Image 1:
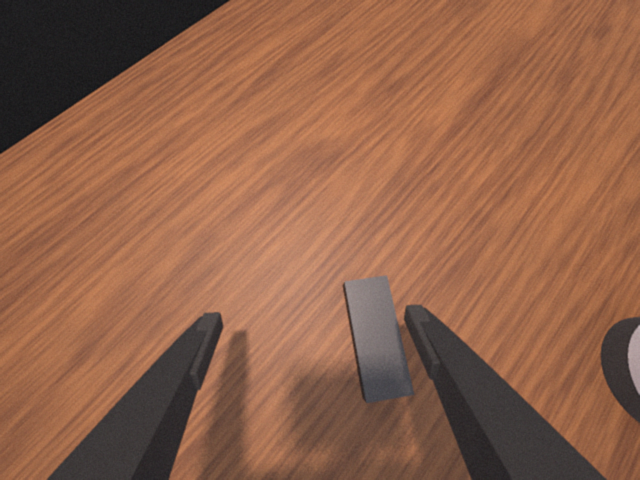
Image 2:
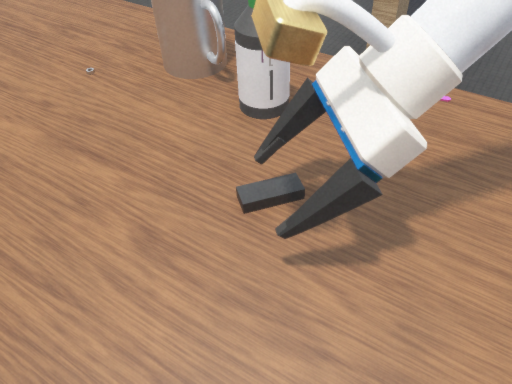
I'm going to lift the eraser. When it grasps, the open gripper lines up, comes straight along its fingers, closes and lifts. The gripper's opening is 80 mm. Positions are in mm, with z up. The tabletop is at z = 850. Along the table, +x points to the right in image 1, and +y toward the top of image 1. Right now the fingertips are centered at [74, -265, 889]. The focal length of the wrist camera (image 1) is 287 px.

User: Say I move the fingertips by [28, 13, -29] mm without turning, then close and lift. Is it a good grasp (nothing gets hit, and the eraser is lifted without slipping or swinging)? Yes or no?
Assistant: Yes

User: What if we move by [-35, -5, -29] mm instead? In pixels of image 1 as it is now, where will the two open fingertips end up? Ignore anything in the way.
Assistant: [170, 332] and [323, 326]

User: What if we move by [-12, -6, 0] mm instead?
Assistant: [194, 334] and [379, 326]

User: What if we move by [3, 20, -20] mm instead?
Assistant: [244, 282] and [395, 277]
